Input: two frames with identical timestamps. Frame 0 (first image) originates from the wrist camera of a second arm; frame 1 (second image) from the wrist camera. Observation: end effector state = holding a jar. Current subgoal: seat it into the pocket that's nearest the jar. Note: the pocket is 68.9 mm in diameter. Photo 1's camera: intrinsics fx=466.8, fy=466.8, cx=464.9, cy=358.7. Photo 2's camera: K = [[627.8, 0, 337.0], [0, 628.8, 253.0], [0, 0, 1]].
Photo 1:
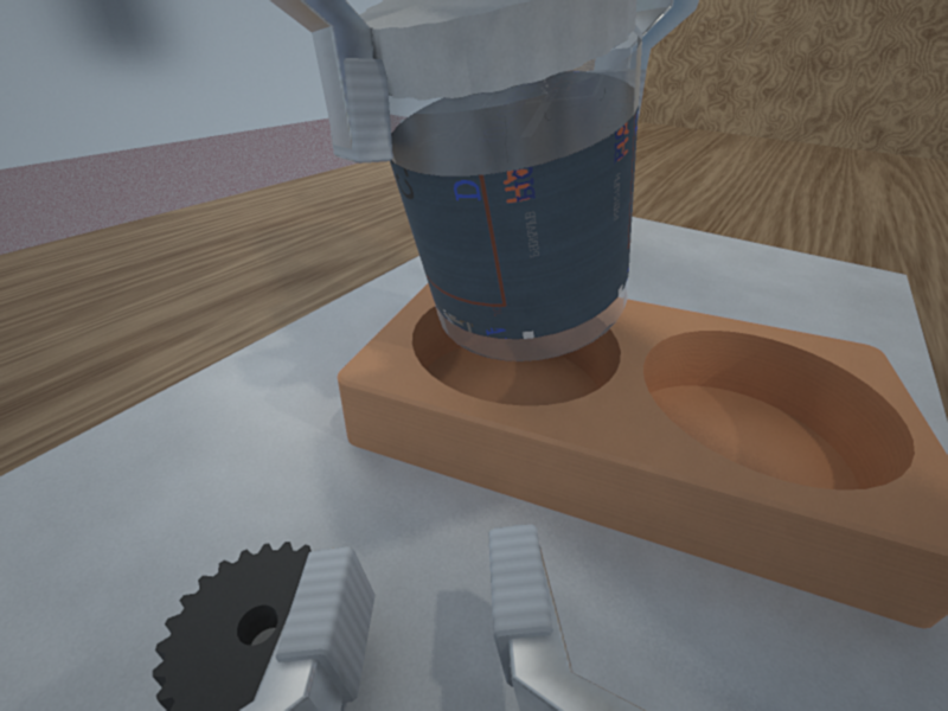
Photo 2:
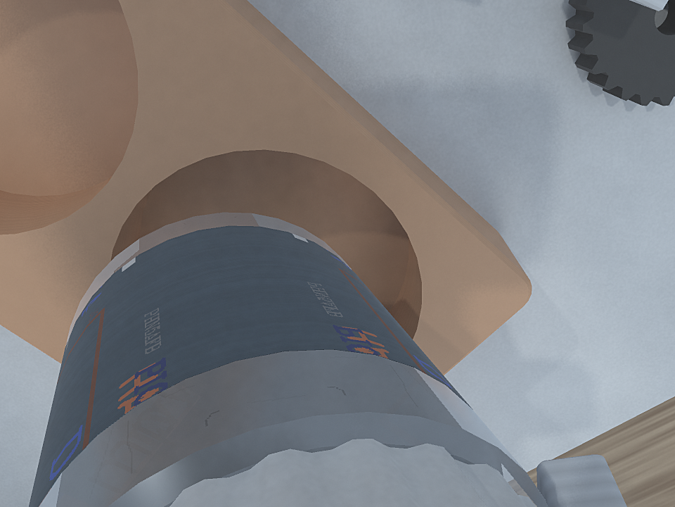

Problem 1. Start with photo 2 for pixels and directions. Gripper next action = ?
Tilt the jar's tail end 14.1° to the left and 8.0° away from the viewer, pivoting on its leading end. Move the jar 6 mm to the right and 8 mm toward the viewer. Then guide it straight in.
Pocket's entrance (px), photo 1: x=515, y=337
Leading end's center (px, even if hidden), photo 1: x=529, y=297
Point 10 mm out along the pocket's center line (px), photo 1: x=517, y=311
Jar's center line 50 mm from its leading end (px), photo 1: x=510, y=149
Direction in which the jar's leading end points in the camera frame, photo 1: [0.20, 0.69, 0.70]
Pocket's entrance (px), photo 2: x=266, y=302
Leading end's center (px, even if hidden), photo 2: x=227, y=353
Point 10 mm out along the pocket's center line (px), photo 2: x=262, y=325
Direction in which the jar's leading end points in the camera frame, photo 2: [-0.28, -0.33, 0.90]
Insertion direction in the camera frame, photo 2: [-0.02, -0.41, 0.91]
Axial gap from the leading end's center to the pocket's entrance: 10 mm
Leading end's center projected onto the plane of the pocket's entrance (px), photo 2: x=234, y=327
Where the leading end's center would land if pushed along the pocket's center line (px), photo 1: x=526, y=324

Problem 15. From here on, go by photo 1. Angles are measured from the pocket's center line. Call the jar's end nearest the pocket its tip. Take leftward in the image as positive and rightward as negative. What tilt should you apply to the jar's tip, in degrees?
11.3°

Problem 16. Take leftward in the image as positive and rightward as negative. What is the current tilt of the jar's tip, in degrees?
-11.3°
